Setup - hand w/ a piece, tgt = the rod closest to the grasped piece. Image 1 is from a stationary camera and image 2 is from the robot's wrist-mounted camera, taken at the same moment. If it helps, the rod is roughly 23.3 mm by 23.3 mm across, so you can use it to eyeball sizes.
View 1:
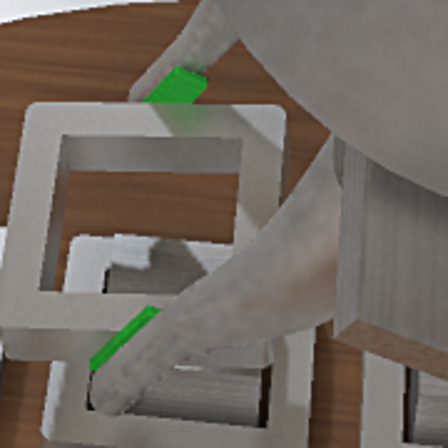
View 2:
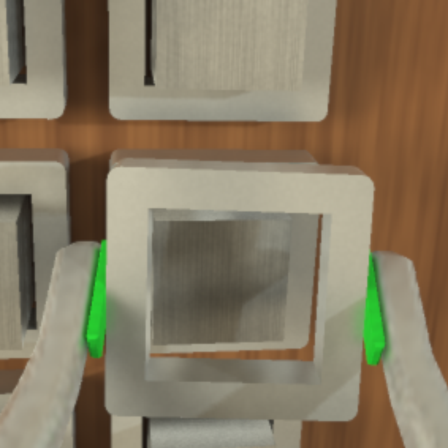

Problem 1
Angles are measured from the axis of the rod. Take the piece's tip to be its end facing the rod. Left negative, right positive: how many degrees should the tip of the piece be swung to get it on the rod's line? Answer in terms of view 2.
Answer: -4.3°

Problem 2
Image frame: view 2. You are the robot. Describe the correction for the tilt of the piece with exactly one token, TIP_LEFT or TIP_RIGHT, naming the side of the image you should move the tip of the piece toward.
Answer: TIP_LEFT

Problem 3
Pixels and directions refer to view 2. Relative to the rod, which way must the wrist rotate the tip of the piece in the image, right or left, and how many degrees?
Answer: Left, 4.3 degrees

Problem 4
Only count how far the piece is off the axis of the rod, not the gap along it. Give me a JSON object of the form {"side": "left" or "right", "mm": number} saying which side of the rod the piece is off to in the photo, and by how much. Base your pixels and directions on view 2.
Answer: {"side": "right", "mm": 2.3}

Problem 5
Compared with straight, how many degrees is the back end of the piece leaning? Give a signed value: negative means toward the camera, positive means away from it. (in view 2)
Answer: -9.3°

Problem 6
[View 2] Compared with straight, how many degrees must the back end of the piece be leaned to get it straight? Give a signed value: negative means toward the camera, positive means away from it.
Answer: +9.3°

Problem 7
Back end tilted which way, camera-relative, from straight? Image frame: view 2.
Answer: Toward the camera.

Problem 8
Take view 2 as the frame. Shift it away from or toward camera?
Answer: Away

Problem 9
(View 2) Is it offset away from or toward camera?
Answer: Toward

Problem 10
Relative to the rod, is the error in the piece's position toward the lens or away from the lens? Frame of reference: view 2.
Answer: Toward the lens
